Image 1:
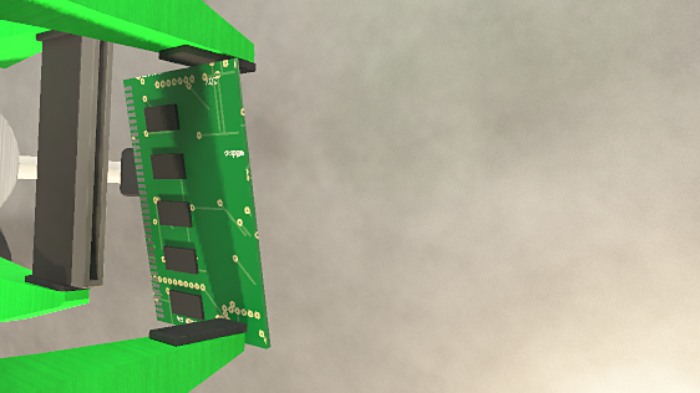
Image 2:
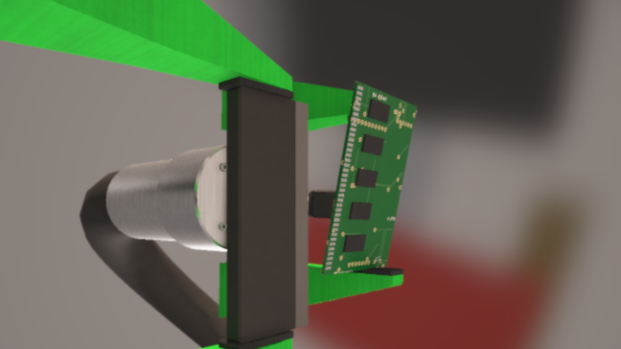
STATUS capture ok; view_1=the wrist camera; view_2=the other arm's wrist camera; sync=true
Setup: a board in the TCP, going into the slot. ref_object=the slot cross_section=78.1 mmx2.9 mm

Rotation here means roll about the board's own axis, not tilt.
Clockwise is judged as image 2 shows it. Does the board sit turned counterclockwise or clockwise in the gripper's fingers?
Clockwise

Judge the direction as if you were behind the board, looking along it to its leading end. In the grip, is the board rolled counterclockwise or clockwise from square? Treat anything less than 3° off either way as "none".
Counterclockwise
